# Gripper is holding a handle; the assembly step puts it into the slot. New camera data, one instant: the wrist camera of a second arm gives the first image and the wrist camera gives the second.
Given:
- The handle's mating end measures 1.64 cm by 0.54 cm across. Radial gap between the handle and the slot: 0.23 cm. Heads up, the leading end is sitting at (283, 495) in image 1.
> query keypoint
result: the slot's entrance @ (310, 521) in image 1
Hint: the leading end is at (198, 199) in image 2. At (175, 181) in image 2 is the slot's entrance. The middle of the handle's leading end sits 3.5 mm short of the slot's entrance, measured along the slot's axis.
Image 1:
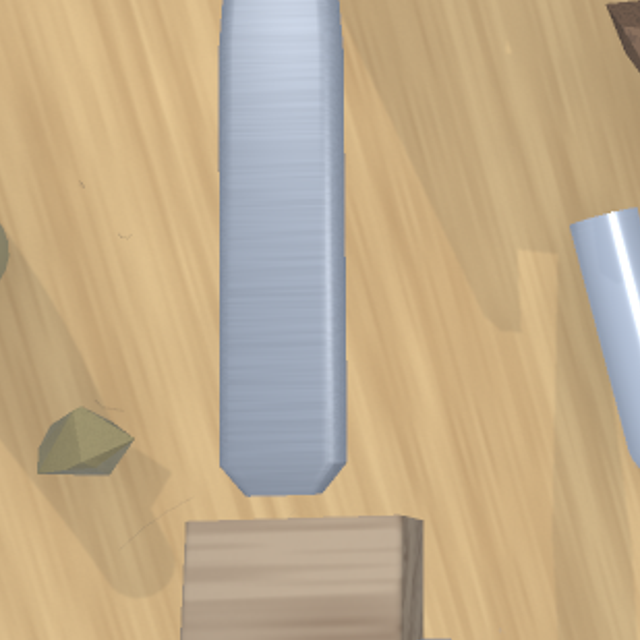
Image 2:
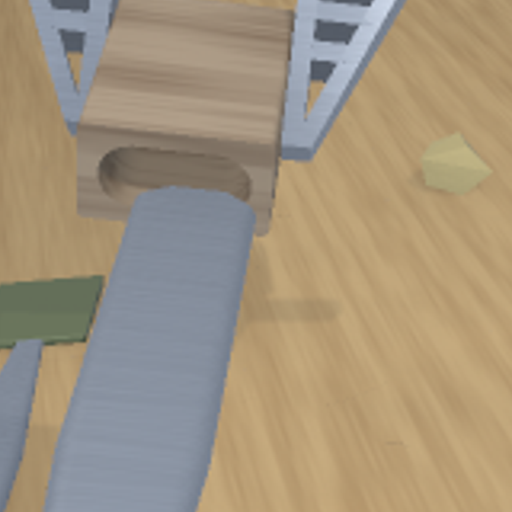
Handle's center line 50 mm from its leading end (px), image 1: (281, 116)
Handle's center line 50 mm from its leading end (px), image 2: (145, 410)
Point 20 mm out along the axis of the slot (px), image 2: (154, 269)
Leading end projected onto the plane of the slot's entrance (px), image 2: (201, 184)
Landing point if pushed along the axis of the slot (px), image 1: (283, 522)
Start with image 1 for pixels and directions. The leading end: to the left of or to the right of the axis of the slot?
Left
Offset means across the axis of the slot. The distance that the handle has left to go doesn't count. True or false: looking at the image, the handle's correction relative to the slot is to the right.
True
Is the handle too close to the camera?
No.
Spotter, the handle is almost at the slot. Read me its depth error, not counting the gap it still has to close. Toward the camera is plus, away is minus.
-1.1 mm
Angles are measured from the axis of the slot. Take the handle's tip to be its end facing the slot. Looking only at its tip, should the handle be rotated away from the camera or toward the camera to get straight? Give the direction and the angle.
Toward the camera, 7°
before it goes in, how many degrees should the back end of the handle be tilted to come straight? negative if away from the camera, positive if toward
-7°
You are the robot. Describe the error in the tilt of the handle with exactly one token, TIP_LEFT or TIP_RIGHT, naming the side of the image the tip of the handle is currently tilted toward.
TIP_RIGHT
